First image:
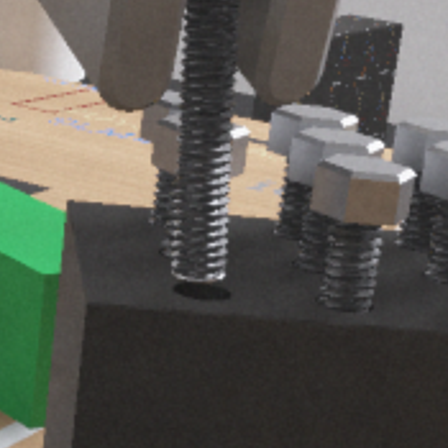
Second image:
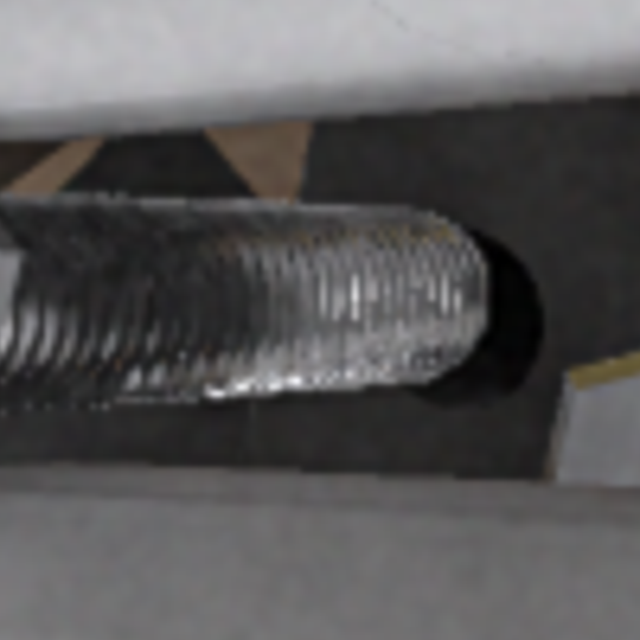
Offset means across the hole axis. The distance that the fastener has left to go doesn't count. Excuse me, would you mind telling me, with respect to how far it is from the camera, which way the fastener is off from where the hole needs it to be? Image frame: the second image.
Too far from the camera

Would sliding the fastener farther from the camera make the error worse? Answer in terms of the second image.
Yes

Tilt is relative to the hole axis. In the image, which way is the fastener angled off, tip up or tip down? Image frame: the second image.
Tip down

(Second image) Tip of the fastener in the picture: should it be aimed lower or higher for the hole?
higher

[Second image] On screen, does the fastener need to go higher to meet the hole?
No

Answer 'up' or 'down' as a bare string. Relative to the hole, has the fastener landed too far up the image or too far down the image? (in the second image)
up
